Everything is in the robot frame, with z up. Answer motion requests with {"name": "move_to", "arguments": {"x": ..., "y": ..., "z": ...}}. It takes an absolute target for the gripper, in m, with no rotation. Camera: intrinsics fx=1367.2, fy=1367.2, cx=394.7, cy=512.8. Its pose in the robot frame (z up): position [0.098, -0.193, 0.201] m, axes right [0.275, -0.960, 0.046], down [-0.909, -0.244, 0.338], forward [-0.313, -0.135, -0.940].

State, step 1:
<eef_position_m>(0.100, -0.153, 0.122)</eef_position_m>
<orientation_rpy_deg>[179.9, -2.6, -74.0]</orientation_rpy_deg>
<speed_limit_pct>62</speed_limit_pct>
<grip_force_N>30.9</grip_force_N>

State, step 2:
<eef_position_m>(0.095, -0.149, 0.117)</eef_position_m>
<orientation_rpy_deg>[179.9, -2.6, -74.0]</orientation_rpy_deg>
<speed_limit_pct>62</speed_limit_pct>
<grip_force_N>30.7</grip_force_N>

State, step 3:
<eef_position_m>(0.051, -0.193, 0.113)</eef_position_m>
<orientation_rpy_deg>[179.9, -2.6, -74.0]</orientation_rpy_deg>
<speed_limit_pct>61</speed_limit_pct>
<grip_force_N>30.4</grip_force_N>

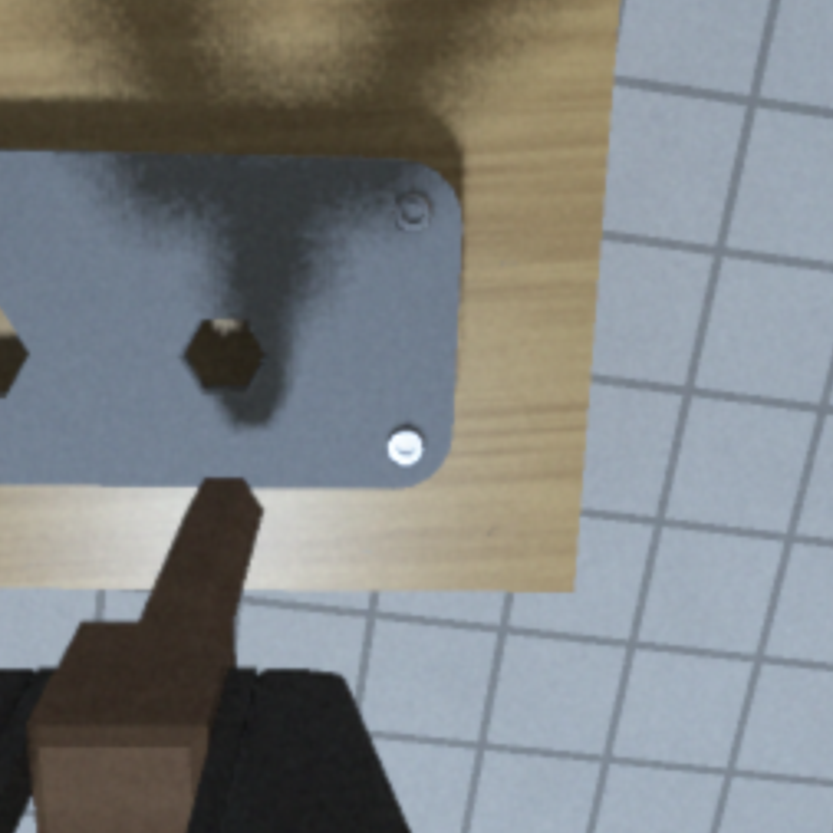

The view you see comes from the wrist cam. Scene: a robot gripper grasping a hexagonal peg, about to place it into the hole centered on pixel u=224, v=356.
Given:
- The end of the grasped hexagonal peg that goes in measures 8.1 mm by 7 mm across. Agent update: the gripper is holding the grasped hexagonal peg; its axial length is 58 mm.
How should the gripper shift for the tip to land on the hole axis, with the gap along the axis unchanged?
{"name": "move_to", "arguments": {"x": 0.062, "y": -0.189, "z": 0.113}}
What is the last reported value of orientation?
[179.9, -2.6, -74.0]
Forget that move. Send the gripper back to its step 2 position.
{"name": "move_to", "arguments": {"x": 0.095, "y": -0.149, "z": 0.117}}
